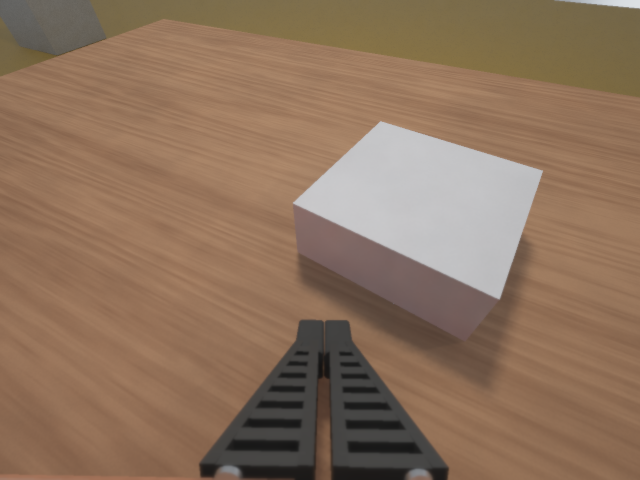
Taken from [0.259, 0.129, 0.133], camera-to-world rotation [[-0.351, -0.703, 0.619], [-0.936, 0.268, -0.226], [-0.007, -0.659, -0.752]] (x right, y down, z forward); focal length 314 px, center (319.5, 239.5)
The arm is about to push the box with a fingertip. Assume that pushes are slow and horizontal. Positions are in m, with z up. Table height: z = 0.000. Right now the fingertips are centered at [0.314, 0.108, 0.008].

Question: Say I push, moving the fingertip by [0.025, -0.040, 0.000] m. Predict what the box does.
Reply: It slides along with almost no turn.

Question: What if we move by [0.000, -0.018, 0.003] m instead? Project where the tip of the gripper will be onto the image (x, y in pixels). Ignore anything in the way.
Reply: [364, 313]

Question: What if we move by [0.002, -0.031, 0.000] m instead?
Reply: [387, 305]
